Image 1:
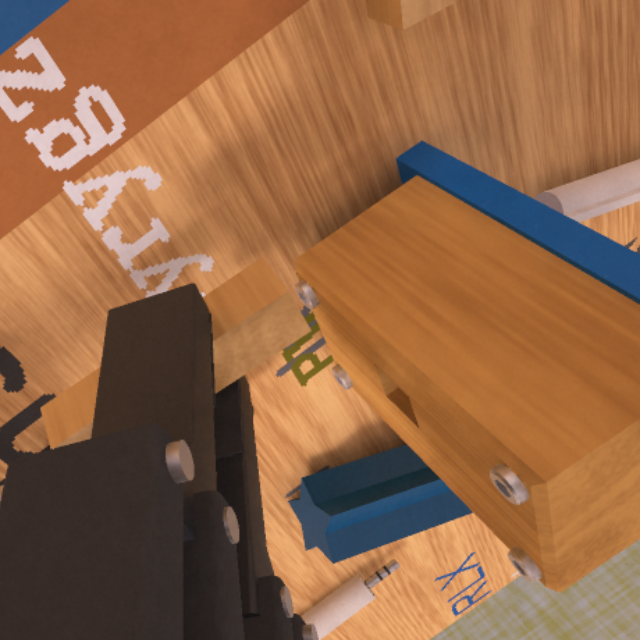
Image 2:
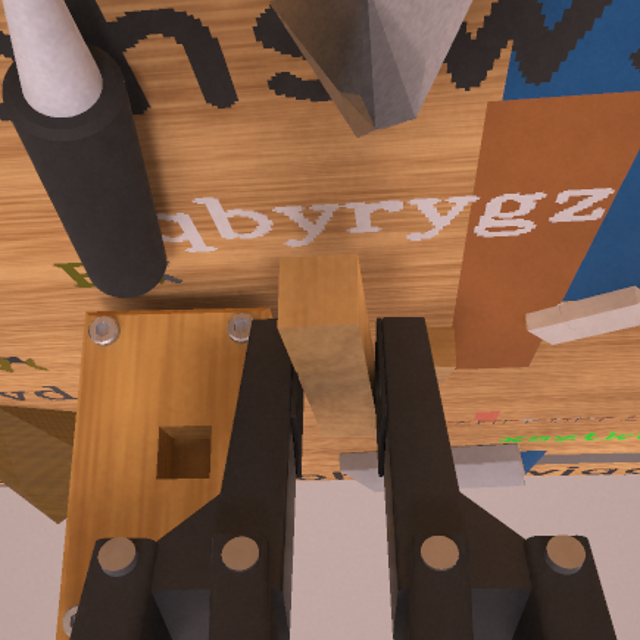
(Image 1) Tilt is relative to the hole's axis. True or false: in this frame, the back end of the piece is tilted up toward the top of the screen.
True
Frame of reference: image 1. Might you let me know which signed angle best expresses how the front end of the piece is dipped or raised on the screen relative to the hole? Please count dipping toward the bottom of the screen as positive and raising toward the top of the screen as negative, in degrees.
+2°
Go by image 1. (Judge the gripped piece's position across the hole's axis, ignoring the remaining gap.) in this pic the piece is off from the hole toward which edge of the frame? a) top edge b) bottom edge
a
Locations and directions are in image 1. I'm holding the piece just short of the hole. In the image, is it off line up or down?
up
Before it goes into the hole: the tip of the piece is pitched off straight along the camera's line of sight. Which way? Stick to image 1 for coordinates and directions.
Toward the lens
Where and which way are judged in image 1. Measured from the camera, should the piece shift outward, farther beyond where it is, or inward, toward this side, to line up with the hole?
Outward
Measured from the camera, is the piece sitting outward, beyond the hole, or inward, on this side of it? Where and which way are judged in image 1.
Inward
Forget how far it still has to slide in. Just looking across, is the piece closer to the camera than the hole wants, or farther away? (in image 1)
closer
